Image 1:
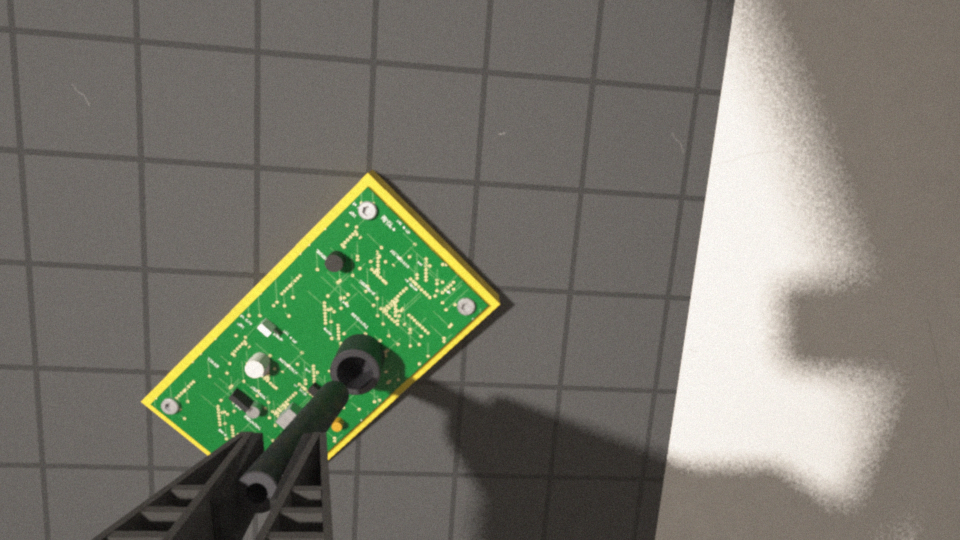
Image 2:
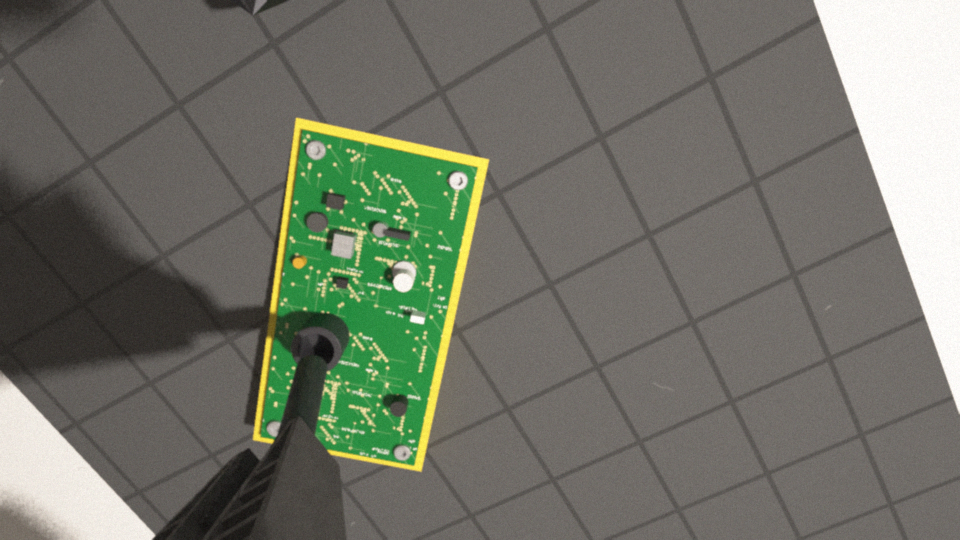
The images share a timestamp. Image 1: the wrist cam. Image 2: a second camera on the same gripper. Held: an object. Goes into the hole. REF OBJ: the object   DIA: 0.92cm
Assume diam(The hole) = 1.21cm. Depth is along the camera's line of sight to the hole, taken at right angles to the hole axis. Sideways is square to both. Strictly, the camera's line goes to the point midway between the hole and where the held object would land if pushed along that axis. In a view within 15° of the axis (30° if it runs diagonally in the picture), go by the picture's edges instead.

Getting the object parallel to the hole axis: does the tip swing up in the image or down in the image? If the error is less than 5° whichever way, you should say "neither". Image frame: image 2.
Down

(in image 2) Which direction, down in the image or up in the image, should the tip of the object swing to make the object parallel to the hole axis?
Down

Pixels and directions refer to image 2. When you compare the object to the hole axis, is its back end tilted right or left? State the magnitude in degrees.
7° right

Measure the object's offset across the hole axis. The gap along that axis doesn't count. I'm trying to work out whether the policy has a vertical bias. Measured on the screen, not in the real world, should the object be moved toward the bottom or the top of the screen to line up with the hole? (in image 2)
Bottom

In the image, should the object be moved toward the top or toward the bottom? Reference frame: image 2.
Bottom
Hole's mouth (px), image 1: x=354, y=373
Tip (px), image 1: x=334, y=395
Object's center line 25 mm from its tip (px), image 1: x=311, y=424
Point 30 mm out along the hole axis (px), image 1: x=336, y=418
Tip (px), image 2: x=312, y=368
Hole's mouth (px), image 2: x=315, y=350
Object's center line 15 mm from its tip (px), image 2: x=305, y=395
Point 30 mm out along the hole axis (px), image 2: x=289, y=392
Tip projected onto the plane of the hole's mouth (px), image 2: x=325, y=347
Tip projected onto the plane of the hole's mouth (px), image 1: x=344, y=371

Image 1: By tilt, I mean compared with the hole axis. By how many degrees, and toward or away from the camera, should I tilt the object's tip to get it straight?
8 degrees, toward the camera.
